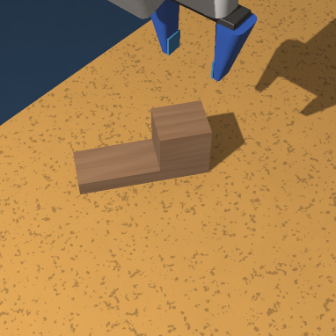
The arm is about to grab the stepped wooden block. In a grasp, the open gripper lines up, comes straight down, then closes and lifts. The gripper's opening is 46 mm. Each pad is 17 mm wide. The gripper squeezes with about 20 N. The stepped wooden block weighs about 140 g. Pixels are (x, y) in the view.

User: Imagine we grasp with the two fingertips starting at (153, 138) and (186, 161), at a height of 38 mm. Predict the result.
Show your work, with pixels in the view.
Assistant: Way in: a finger hits the stepped wooden block at (153, 119).
Answer: A finger hits the stepped wooden block on the way in.
